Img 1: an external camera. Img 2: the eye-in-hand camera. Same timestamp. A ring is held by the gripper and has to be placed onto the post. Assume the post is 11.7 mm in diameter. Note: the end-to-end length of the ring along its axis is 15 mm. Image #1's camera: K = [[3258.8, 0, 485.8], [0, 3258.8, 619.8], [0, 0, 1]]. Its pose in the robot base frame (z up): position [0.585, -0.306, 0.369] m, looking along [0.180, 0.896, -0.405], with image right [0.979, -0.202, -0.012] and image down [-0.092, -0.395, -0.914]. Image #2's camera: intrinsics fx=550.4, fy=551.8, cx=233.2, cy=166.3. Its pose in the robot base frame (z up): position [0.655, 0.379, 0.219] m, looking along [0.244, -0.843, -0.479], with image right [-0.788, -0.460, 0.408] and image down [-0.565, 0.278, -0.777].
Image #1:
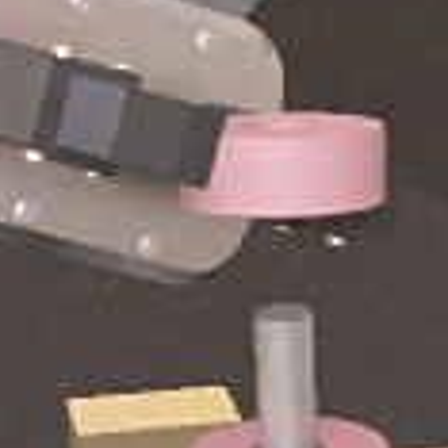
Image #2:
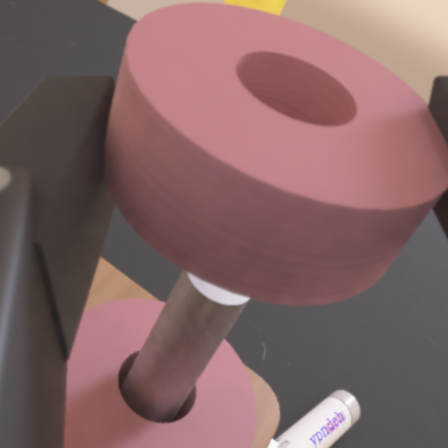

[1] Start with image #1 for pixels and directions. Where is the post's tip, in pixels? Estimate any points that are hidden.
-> (283, 313)
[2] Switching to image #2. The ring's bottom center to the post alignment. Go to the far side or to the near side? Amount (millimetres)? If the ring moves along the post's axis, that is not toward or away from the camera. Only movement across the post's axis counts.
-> far side, 5.1 mm
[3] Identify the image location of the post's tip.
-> (220, 276)
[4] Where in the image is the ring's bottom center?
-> (254, 180)
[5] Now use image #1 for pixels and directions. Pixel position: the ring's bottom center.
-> (282, 202)
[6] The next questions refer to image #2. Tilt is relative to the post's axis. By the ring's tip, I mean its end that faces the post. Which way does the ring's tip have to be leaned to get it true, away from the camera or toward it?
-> Toward
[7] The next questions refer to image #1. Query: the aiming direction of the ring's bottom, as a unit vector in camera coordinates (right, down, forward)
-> [0.01, 0.96, 0.27]
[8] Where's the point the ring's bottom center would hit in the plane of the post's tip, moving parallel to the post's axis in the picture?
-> (286, 303)
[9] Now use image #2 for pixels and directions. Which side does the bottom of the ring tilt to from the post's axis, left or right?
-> right
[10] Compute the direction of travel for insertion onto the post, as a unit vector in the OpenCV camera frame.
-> [-0.41, 0.78, 0.48]
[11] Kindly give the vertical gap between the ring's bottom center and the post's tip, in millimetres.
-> 21.3 mm
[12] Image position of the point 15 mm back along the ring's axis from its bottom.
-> (296, 87)
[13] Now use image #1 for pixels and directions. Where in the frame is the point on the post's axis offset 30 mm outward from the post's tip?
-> (277, 167)
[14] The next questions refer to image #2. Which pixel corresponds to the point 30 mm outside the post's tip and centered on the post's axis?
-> (308, 124)
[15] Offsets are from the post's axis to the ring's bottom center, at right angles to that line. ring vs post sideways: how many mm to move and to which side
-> 2.7 mm, right
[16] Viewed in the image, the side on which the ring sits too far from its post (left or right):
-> Left
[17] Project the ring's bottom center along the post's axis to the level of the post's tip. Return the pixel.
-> (195, 286)
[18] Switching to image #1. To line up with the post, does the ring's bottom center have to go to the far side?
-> no
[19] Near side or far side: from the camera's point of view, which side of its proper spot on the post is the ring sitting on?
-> Far side
